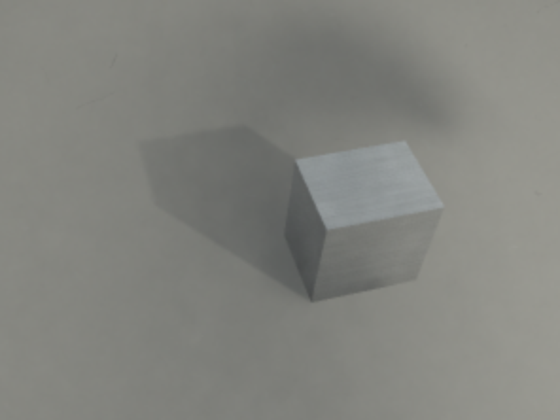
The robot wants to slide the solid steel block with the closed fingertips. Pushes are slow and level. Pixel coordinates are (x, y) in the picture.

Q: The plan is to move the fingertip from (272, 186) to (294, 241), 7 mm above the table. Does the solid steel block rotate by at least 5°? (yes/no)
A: yes
